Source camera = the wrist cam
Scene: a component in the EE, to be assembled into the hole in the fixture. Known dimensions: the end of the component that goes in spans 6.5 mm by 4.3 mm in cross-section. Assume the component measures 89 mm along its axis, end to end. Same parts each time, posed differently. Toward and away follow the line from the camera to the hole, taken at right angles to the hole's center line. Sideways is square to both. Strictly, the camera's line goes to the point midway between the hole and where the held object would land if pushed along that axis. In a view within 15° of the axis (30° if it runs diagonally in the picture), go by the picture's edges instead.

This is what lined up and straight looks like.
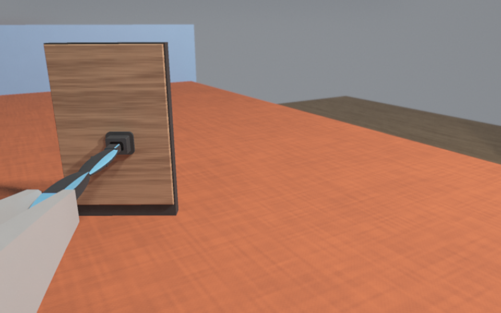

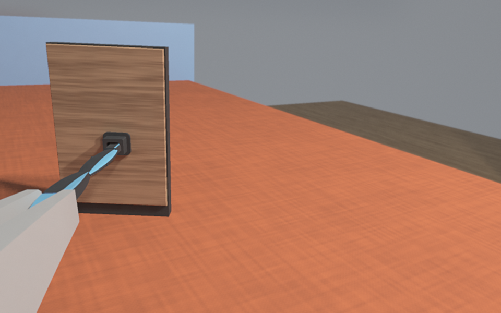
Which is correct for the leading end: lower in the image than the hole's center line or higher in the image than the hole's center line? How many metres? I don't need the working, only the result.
0.001 m higher
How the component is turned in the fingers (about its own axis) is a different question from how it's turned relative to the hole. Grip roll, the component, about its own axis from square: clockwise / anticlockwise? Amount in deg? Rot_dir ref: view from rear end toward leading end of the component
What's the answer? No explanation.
2° anticlockwise
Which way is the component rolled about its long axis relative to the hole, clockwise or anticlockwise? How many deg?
4° anticlockwise
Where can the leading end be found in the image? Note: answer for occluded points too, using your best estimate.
(115, 147)
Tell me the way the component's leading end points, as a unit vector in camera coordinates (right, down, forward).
[0.01, -0.30, 0.95]

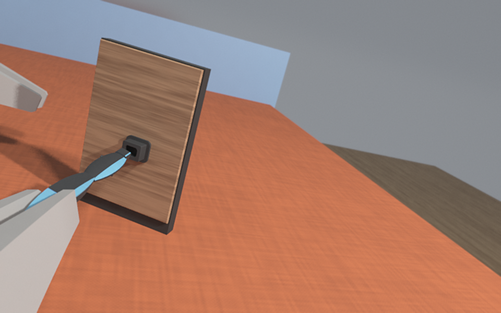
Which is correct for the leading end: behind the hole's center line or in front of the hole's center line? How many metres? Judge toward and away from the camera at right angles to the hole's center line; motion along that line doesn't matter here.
0.000 m
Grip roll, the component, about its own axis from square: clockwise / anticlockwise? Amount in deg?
31° clockwise
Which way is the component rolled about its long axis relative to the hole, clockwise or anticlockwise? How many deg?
16° clockwise
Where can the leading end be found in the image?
(125, 153)
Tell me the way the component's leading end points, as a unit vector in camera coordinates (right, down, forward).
[0.08, -0.26, 0.96]

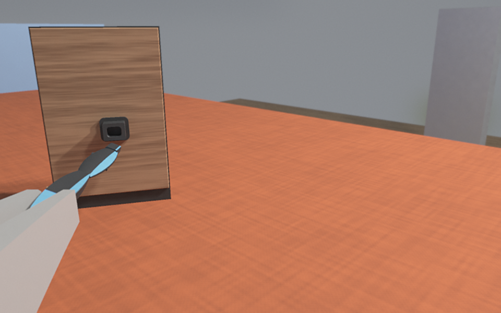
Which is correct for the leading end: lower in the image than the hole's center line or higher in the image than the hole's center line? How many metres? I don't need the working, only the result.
0.009 m lower
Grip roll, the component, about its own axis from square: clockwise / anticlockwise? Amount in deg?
22° clockwise
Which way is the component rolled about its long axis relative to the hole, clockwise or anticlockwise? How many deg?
22° clockwise
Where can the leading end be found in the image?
(115, 147)
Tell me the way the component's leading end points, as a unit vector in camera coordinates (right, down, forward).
[0.01, -0.30, 0.95]

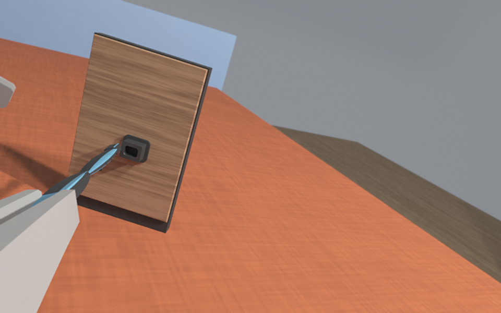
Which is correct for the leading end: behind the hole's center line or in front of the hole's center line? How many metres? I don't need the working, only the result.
0.006 m behind
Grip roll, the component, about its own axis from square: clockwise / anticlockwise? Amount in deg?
12° anticlockwise
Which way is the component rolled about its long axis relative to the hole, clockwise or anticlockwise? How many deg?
29° anticlockwise
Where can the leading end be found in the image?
(115, 147)
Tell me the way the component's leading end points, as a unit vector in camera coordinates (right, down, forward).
[0.01, -0.30, 0.95]
